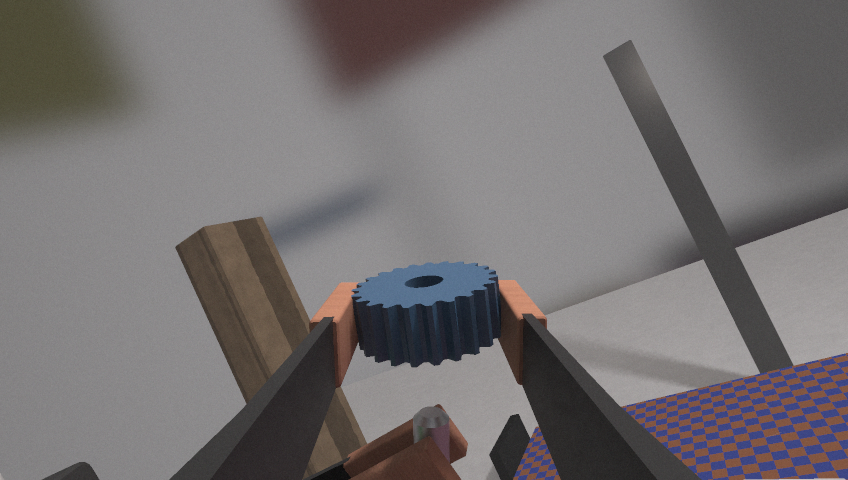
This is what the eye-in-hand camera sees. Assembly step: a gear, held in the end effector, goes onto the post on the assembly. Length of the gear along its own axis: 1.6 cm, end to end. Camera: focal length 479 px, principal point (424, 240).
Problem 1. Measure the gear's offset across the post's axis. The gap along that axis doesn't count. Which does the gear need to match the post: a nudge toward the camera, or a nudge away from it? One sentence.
It needs a nudge toward the camera.
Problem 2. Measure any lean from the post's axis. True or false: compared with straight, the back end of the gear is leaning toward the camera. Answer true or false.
true
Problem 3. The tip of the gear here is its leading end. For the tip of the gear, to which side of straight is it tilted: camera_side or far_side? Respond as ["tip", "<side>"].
["tip", "far_side"]
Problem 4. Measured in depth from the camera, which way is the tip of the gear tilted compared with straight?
Away from the camera
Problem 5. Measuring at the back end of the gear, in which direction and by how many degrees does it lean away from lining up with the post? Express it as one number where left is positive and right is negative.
+6.3°
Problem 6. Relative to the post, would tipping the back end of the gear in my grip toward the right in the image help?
Yes
